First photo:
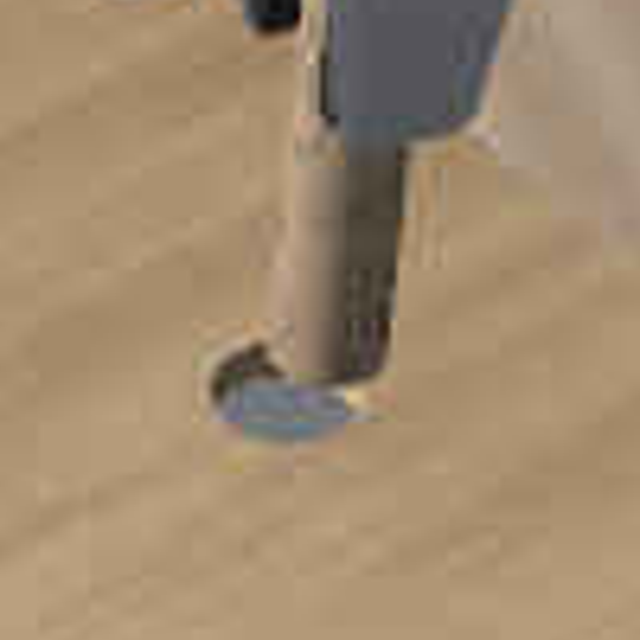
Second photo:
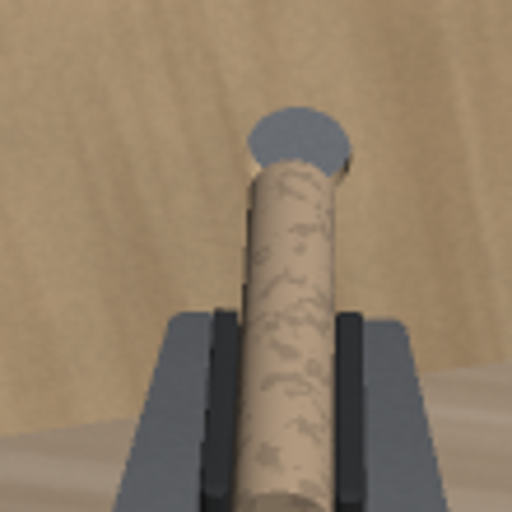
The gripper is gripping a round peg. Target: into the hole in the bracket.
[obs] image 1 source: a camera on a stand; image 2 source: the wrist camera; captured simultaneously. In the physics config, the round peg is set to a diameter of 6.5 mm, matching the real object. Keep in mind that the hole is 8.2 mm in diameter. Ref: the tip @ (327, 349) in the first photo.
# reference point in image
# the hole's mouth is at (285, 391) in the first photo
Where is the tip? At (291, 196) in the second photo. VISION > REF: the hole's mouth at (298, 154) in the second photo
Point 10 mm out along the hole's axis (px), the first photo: (291, 255)
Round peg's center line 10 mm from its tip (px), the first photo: (342, 205)
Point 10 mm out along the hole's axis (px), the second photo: (291, 220)
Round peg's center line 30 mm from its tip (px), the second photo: (283, 452)
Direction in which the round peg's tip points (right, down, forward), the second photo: [0.07, -0.59, 0.80]
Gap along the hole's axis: 3 mm
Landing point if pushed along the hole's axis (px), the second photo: (293, 180)
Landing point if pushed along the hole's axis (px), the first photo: (326, 383)

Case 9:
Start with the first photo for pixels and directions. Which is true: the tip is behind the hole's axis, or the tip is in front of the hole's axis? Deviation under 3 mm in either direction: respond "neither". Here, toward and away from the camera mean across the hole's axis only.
neither

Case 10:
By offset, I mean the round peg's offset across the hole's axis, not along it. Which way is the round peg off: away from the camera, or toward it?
away

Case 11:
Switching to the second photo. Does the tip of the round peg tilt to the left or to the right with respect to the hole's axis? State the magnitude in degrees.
Left, 2°

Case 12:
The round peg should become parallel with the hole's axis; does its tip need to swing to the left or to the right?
Right
